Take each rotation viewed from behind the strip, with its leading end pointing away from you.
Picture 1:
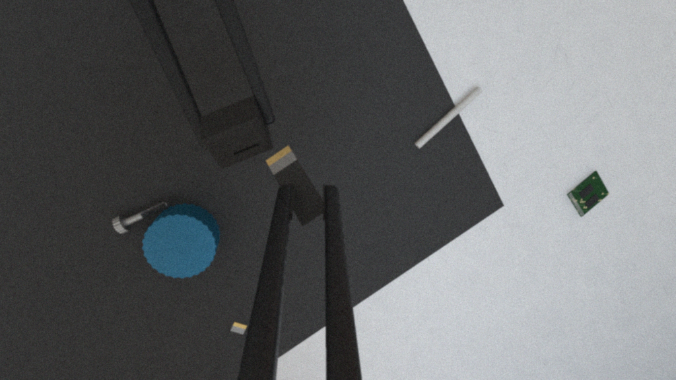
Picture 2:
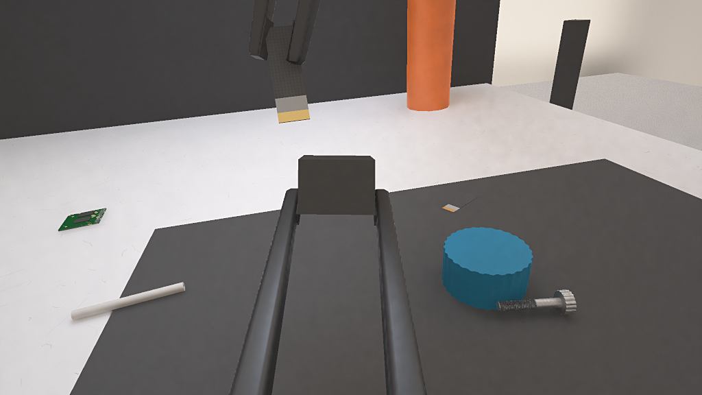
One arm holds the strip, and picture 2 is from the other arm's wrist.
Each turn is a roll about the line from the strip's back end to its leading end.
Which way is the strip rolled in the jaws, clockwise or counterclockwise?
counterclockwise
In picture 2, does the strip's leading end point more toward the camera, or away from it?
toward
